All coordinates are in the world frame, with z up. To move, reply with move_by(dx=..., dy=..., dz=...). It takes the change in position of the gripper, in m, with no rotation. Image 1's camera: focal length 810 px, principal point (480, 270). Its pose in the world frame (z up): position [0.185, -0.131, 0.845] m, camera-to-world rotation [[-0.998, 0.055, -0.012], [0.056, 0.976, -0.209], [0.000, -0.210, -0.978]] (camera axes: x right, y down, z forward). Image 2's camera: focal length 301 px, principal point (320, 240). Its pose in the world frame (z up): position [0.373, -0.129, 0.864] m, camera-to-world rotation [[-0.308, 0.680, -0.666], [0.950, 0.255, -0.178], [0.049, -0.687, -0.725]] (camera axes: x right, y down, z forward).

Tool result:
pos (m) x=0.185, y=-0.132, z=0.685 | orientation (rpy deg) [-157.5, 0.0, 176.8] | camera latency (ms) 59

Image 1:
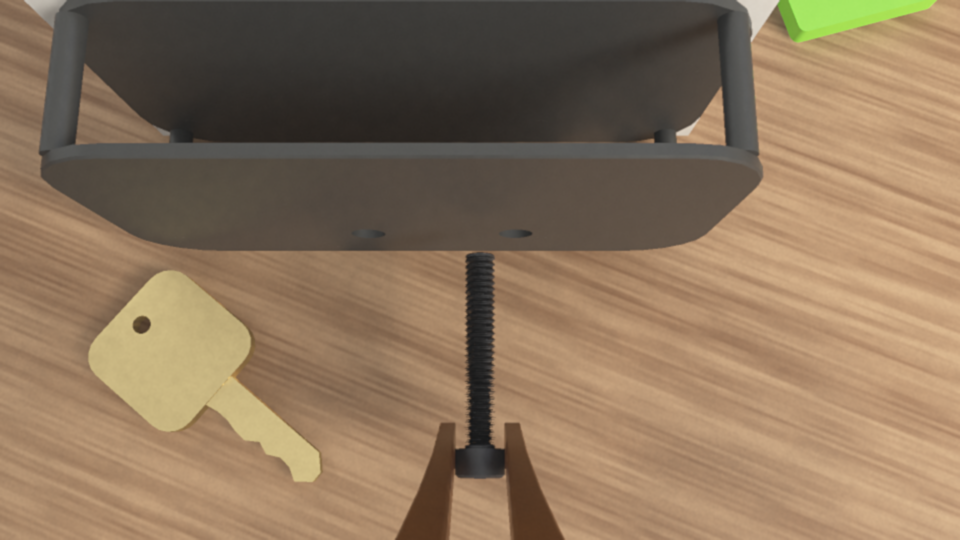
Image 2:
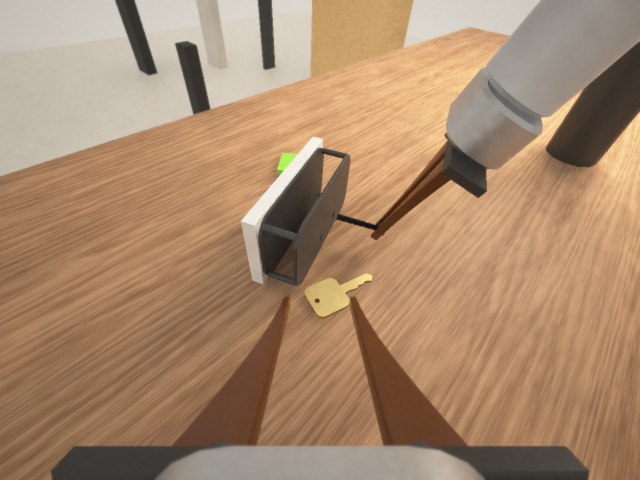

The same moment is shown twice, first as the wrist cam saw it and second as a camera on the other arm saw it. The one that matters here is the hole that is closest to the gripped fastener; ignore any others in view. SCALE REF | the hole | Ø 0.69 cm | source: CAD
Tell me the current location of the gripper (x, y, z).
x=0.185, y=-0.132, z=0.685

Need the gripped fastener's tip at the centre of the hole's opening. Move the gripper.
move_by(dx=-0.008, dy=-0.006, dz=-0.006)

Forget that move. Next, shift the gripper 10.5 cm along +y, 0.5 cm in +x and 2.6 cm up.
move_by(dx=0.005, dy=0.105, dz=0.026)
